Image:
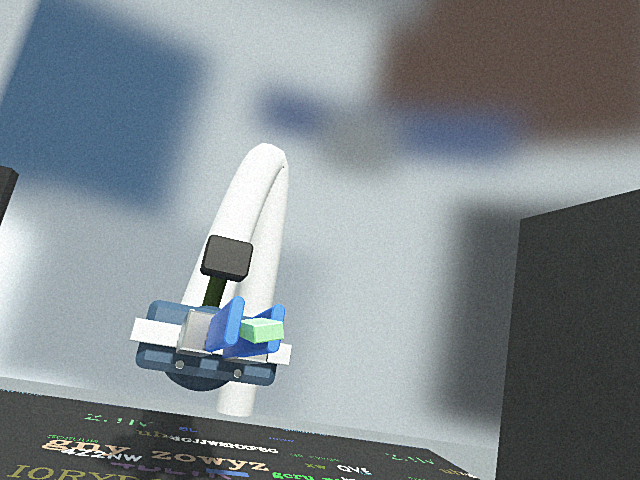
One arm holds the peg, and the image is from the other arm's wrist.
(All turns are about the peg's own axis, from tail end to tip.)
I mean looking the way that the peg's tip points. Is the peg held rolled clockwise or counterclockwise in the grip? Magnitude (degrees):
17° clockwise
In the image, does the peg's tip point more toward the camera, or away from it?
toward
